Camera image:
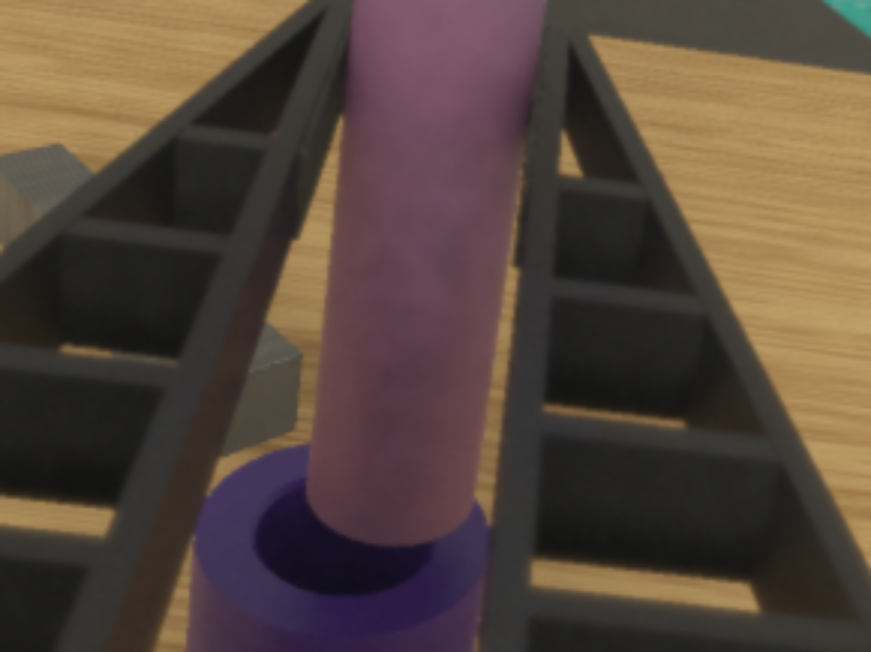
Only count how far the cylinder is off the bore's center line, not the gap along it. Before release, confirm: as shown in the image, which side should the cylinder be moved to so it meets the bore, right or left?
Left
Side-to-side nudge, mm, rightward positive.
-4.4 mm
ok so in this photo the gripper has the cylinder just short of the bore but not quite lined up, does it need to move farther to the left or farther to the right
farther to the left
